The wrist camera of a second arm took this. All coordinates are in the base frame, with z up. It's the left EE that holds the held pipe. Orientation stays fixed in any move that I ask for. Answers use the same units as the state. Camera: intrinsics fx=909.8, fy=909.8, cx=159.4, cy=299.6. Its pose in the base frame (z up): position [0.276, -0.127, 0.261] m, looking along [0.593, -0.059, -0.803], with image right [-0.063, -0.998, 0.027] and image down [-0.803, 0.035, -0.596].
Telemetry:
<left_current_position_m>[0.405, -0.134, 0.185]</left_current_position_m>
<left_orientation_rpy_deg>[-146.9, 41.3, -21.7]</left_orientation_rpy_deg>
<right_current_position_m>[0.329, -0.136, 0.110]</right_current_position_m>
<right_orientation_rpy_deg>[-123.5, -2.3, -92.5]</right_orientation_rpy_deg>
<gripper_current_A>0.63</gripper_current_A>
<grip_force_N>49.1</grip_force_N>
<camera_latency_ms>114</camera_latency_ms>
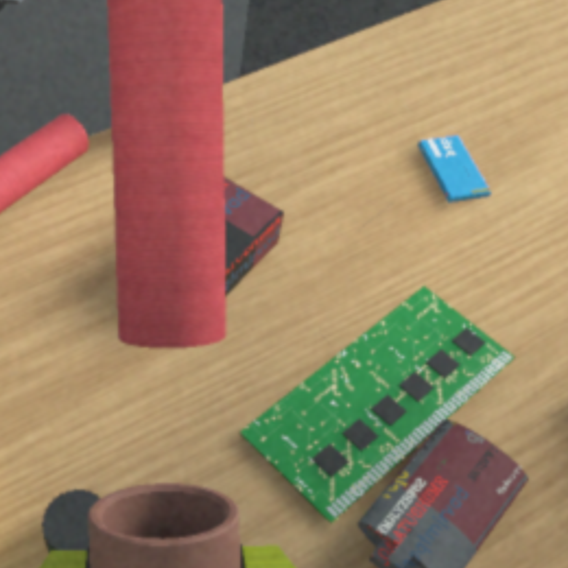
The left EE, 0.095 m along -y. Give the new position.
[0.405, -0.229, 0.185]
